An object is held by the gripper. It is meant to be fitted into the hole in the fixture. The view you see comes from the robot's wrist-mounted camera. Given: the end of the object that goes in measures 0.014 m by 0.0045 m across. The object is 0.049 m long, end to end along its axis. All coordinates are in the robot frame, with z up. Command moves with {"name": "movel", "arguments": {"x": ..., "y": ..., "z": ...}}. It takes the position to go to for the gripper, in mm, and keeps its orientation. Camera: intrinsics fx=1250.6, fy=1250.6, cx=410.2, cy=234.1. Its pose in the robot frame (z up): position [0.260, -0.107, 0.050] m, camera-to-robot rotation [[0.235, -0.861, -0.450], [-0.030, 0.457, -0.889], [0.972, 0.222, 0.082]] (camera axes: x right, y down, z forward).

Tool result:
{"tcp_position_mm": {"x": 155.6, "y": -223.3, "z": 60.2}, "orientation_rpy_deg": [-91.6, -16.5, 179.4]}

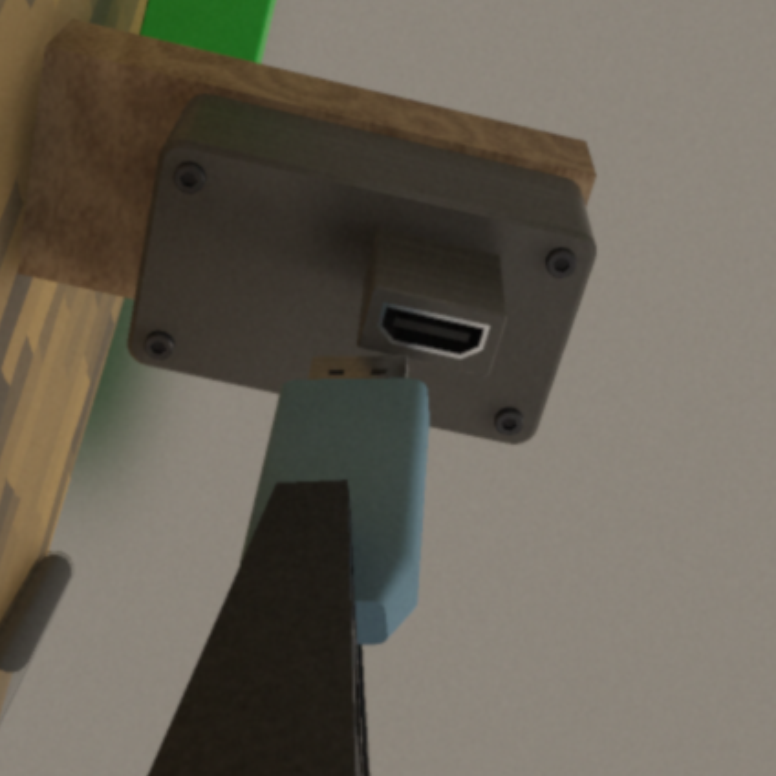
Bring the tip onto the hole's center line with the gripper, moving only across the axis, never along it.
{"name": "movel", "arguments": {"x": 163.6, "y": -223.6, "z": 68.9}}
